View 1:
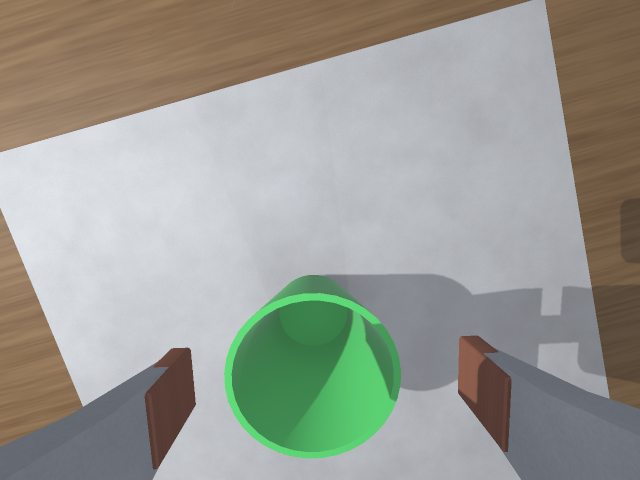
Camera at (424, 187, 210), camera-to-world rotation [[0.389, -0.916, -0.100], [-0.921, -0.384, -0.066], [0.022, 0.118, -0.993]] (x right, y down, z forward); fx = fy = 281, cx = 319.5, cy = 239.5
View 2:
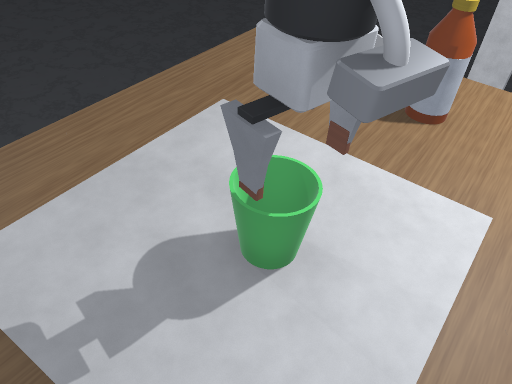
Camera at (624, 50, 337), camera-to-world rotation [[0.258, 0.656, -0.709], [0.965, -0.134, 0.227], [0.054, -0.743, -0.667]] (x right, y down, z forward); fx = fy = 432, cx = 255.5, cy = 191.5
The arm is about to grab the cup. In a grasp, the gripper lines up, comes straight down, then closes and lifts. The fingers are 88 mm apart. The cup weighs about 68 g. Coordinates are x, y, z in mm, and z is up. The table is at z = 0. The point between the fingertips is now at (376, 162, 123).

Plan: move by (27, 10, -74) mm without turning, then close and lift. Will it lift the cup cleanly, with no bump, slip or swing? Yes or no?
No
